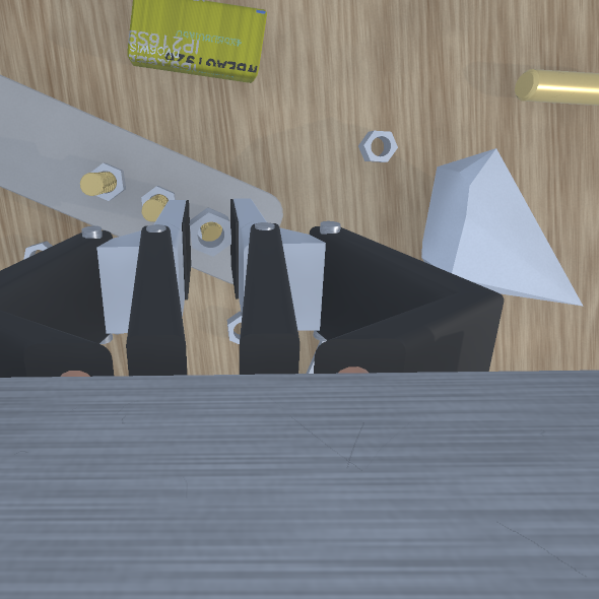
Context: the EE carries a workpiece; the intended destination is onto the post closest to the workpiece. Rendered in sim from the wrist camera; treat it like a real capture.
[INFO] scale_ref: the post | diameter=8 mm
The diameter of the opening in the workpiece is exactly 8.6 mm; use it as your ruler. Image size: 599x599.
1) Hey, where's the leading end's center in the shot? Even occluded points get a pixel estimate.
(209, 229)

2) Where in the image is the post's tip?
(213, 236)

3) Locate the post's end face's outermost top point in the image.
(213, 225)

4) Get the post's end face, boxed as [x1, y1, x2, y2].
[202, 225, 224, 247]

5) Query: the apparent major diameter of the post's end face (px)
22 px

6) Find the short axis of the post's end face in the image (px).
22 px

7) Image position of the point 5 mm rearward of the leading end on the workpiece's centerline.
(210, 233)

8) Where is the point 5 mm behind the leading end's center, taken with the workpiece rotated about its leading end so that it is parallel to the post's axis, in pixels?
(209, 231)

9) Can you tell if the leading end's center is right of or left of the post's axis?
left

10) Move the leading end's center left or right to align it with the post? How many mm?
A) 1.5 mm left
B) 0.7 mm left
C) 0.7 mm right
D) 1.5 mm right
D

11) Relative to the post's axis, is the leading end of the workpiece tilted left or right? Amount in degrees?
left, 3°

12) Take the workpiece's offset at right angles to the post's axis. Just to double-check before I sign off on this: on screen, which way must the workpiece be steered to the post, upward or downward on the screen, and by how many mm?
Downward, 3.1 mm

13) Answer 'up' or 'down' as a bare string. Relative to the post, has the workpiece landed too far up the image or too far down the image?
up

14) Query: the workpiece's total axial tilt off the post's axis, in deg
9°
